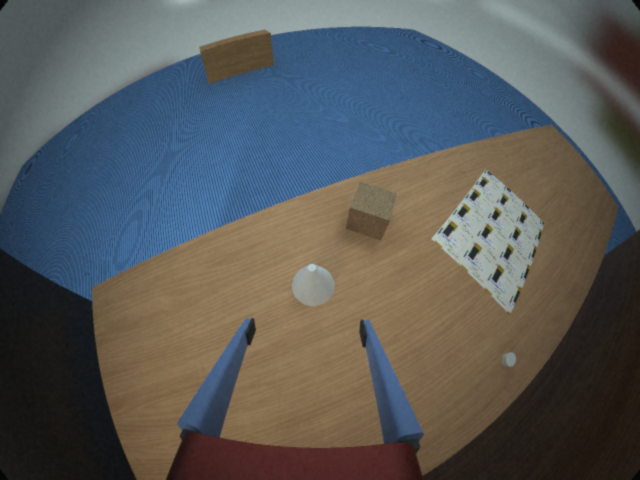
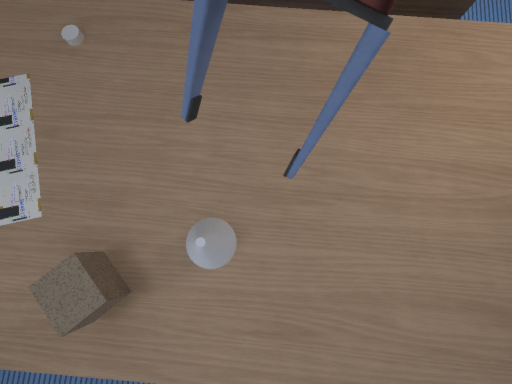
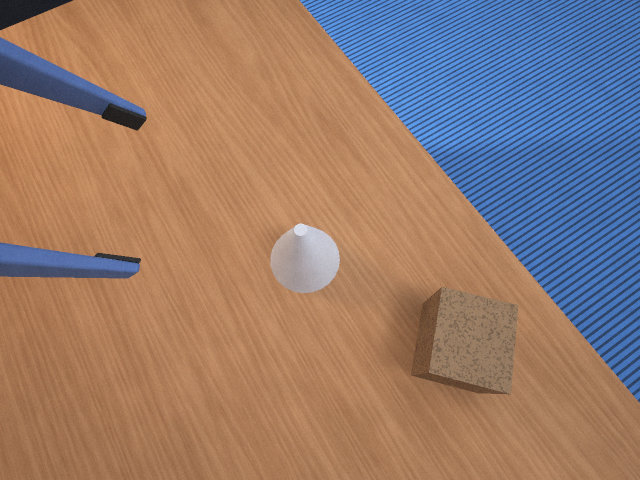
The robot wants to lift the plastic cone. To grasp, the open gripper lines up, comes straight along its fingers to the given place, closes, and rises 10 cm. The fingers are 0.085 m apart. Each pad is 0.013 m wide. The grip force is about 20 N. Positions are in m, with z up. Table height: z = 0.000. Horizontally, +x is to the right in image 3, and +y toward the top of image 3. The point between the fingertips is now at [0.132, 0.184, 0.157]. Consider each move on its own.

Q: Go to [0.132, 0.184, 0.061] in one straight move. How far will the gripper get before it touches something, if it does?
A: All the way

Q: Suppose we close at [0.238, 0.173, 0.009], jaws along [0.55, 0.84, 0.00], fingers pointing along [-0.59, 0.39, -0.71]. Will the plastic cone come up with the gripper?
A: No

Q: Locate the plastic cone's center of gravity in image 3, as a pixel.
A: [303, 251]

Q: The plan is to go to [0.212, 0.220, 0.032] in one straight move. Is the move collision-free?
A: No

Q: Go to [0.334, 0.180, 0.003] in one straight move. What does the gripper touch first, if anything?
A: The box
